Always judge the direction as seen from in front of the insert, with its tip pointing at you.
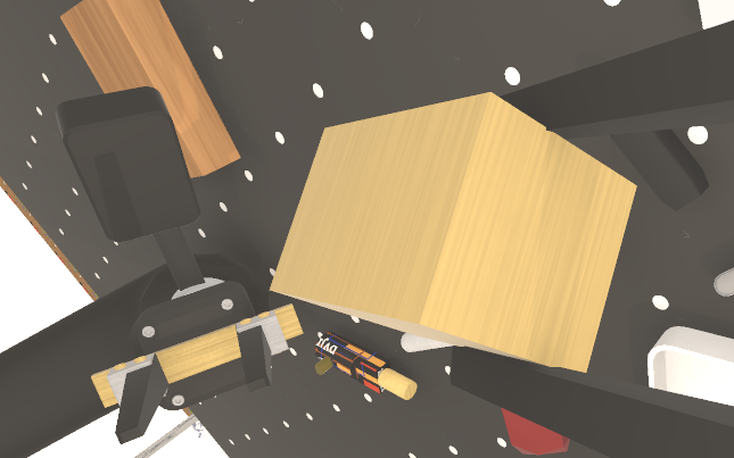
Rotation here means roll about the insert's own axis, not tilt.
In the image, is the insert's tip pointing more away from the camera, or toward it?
Away

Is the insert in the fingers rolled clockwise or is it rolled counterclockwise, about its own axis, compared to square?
Counterclockwise

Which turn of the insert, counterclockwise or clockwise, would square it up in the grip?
Clockwise
